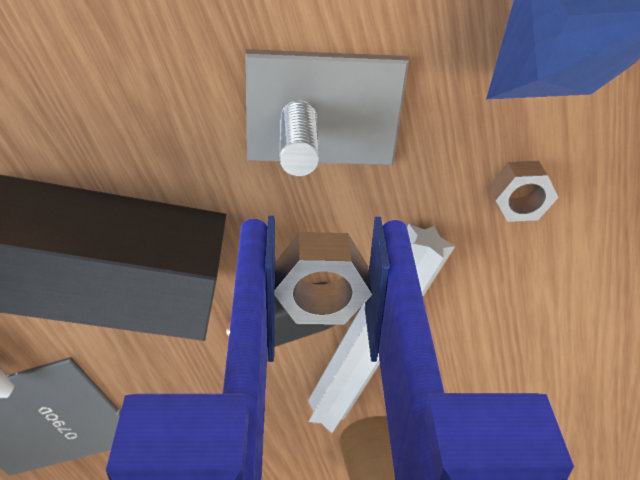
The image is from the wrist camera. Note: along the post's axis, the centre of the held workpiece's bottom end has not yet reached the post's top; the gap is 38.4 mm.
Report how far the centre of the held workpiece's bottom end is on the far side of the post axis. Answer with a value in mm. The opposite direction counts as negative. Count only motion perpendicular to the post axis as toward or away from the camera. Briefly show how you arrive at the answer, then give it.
Leading end at (321, 263), post at (299, 160)
Gap along the axis ≈ 38.4 mm
Pushed straight on, it lands at (316, 161)
Its miss has a component of 1.8 px further from the camera
Scale that way ≈ 3.53 px/mm
Offset = 1.8 / 3.53 = 0.5 mm
=> 0.5
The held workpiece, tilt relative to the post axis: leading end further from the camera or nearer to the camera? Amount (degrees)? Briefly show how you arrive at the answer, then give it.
If it were straight, the held workpiece would be seen about 41° from end-on
It's seen about 41° from end-on
Its tail end leans 41 - 41 = 0°
=> 0°
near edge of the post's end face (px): (298, 143)
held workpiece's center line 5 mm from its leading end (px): (322, 281)
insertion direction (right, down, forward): [-0.03, -0.61, 0.79]
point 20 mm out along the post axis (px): (299, 207)
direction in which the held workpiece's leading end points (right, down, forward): [-0.03, -0.61, 0.79]
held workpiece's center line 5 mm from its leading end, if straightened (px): (322, 281)
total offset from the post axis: 4.1 mm
